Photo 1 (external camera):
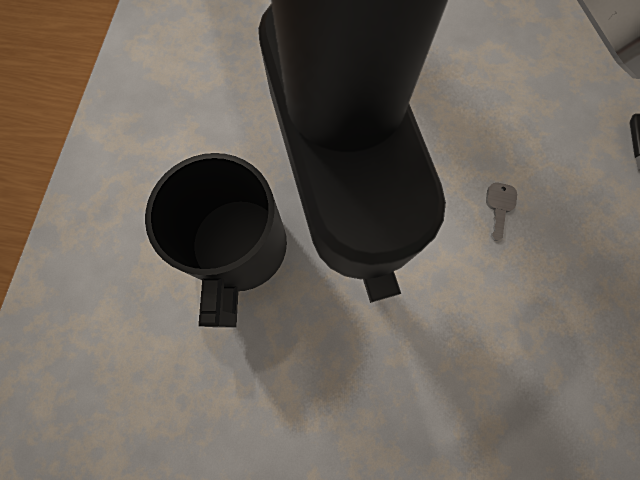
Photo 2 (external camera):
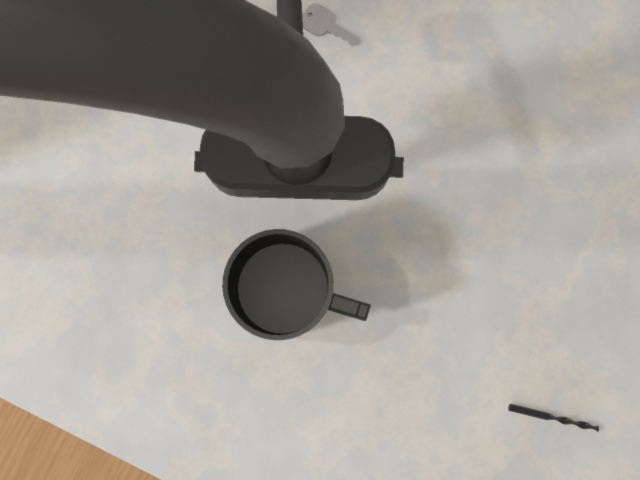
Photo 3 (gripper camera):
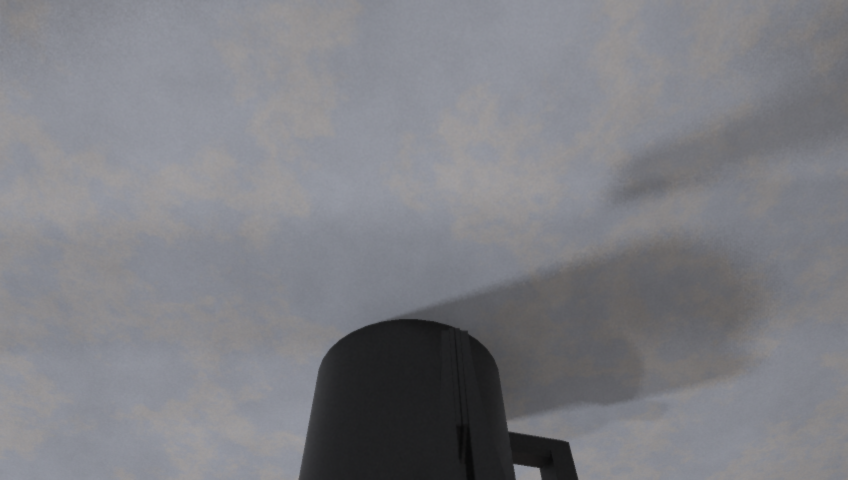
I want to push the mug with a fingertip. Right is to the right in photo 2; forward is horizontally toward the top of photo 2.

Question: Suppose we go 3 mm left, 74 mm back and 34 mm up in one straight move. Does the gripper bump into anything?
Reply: Yes
